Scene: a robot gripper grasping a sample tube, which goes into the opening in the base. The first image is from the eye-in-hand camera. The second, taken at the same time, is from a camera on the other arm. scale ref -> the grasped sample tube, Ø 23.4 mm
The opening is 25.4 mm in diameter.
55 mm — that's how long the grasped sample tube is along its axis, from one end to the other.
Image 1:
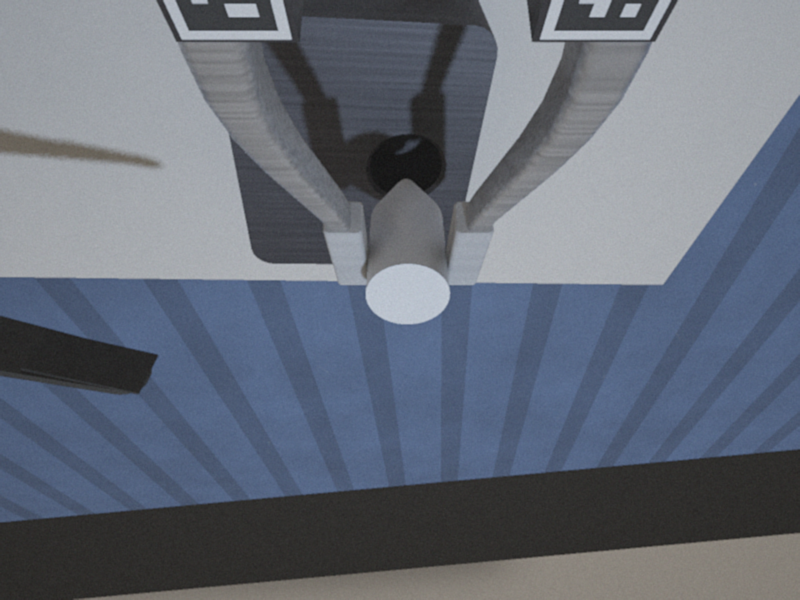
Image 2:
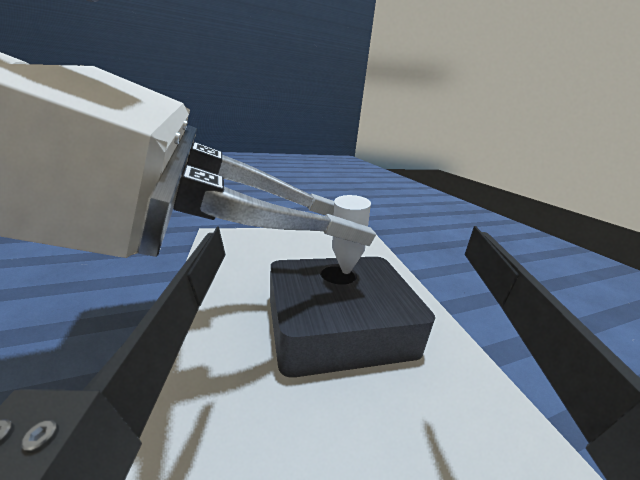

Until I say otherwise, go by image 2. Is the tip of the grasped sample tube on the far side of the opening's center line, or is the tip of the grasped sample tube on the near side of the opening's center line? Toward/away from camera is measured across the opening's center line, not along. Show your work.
Image 2: tip at [346, 271], opening at [338, 273]
Image 1: tip at [406, 186], opening at [406, 169]
Let g be the gap along the axis, d the offset away from image 2's camera, and s the offset to the right in image 2
s ≈ 5.6 mm
In image 2 it looks 2.4 mm out along the axis: 0.85 g + 0.52 d - 0.01 s = 2.4
In image 1 it looks -0.8 mm across the axis (right is positive): 0.84 d - 0.54 s = -0.8
Solving: g = 1.3 mm, d = 2.6 mm
Final answer: far side

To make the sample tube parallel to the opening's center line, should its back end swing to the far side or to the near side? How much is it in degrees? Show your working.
Tip at [346, 271]
50 mm back along its center line: [351, 209]
If it were straight, that would be at [355, 207]
The difference has a component of 2.4 px to the near side
At about 0.48 px/mm, that's 2.4 / 0.48 = 5.0 mm
Its back end leans asin(5.0 / 50) = 6° that way, so its tip points to the far side
Final answer: far side, 6 degrees

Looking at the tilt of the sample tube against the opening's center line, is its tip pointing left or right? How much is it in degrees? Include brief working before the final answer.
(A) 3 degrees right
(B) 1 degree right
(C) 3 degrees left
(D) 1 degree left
Tip at [346, 271]
50 mm back along its center line: [351, 209]
If it were straight, that would be at [355, 207]
The difference has a component of 3.7 px left
At about 1.53 px/mm, that's 3.7 / 1.53 = 2.4 mm
Its back end leans asin(2.4 / 50) = 3° that way, so its tip points right
Final answer: A

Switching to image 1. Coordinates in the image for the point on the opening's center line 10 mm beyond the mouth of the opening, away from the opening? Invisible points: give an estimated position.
[408, 187]

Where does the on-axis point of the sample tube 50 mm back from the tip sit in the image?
[407, 282]

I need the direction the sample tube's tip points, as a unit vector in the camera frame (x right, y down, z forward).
[0.00, -0.71, 0.71]

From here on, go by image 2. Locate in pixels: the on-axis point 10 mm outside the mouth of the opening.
[339, 261]

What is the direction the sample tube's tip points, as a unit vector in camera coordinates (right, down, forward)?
[-0.02, 0.86, 0.51]

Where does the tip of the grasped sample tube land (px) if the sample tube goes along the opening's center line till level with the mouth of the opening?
[346, 272]

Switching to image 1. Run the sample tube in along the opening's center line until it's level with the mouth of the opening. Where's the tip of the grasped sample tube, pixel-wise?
[405, 184]

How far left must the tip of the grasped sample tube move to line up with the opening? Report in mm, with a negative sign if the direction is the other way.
-0.8
